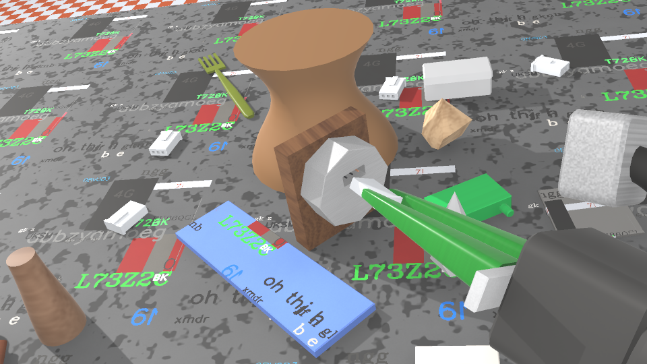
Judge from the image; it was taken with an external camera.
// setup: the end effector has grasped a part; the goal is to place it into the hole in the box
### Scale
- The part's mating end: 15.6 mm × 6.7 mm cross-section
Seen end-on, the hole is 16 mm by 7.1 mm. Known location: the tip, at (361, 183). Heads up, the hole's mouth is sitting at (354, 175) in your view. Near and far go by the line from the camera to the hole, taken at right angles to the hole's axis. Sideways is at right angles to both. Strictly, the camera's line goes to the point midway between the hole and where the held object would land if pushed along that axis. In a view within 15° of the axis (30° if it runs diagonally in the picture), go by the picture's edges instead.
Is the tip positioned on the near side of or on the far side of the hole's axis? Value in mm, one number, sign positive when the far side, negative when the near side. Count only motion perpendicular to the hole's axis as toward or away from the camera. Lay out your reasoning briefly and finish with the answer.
Tip at (361, 183), hole at (354, 175)
Gap along the axis ≈ 8.0 mm
Pushed straight in, it lands at (352, 177)
Its miss has a component of 0.6 px to the near side
Scale that way ≈ 1.19 px/mm
Offset = 0.6 / 1.19 = 0.5 mm
Answer: -0.5

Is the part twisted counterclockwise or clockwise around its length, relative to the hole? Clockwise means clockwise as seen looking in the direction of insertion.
Clockwise

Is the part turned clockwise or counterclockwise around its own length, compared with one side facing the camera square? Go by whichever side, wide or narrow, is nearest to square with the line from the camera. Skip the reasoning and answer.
Counterclockwise

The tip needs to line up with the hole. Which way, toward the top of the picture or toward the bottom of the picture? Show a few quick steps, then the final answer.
Tip at (361, 183), hole at (354, 175)
Gap along the axis ≈ 8.0 mm
Pushed straight in, it lands at (352, 177)
Its miss has a component of 2.8 px toward the bottom of the picture
Scale that way ≈ 1.78 px/mm
Offset = 2.8 / 1.78 = 1.6 mm
Answer: Up
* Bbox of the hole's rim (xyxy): [342, 164, 365, 187]
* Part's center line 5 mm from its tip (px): (366, 187)
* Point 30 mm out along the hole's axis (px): (390, 197)
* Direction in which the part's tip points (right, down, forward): [-0.54, -0.42, 0.73]
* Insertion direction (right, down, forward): [-0.60, -0.40, 0.70]
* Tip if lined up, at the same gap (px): (363, 181)
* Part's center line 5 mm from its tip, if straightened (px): (367, 186)
